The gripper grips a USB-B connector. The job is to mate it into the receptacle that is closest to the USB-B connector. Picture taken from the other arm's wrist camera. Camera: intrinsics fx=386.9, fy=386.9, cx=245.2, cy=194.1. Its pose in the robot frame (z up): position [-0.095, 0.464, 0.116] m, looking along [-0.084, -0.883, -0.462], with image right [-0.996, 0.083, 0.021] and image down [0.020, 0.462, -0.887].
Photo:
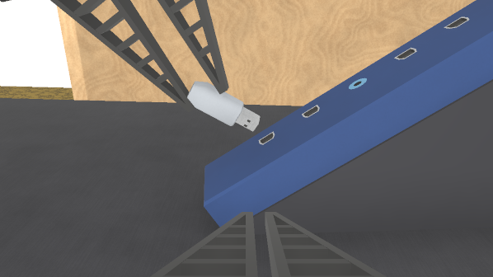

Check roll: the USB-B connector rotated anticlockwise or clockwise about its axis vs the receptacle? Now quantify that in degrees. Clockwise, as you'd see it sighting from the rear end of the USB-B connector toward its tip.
Unclear from this view: probably between 32.0° clockwise and 0.0°. A closer look or another angle would help.
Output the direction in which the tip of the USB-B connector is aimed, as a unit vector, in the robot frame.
[-0.88, 0.01, -0.48]
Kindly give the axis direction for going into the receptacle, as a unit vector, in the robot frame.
[-0.54, 0.00, -0.84]
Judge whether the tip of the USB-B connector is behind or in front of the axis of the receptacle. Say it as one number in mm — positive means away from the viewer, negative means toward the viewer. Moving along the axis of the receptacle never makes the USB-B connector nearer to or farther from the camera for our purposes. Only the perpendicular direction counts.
0.3
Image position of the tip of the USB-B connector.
[256, 124]
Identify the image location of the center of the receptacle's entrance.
[266, 138]
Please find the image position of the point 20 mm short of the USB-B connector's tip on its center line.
[224, 107]
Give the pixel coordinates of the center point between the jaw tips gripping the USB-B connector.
[208, 100]
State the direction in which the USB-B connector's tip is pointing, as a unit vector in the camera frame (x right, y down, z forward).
[0.86, 0.41, 0.29]
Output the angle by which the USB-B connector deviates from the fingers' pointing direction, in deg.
28.9
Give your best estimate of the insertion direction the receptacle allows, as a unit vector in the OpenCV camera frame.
[0.52, 0.74, 0.43]
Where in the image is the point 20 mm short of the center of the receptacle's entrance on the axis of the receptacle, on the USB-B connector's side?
[248, 109]
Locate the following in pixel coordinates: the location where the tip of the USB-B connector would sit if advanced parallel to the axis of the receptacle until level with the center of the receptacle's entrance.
[265, 139]
